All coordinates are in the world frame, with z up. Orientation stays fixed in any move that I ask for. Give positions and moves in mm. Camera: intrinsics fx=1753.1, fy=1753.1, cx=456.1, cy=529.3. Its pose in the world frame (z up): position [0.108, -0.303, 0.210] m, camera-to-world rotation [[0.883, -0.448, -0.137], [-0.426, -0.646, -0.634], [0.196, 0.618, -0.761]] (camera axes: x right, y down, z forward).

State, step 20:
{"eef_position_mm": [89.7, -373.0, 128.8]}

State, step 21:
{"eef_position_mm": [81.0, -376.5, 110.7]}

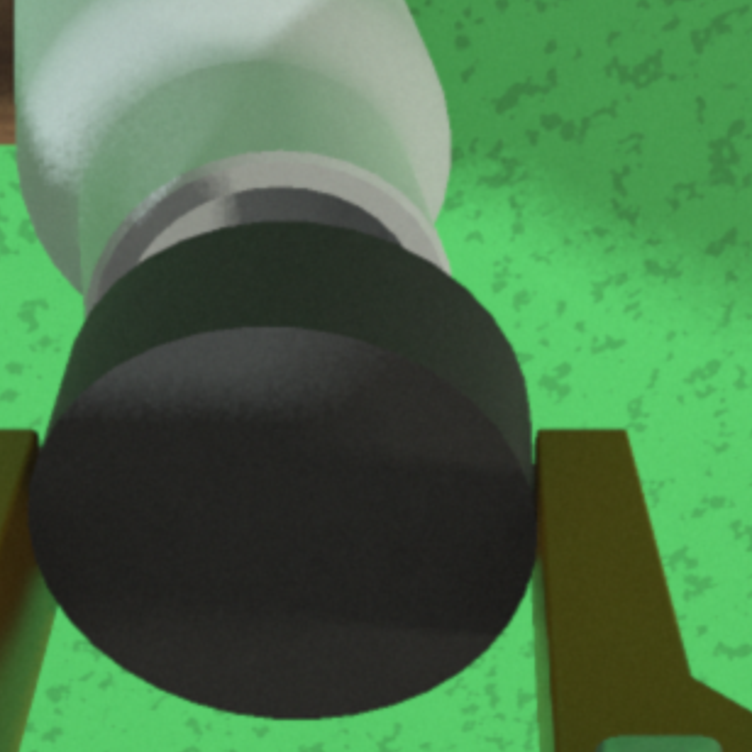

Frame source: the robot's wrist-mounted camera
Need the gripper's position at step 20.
[89.7, -373.0, 128.8]
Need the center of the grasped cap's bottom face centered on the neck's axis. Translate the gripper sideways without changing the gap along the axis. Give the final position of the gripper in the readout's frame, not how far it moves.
[80.4, -377.8, 110.7]
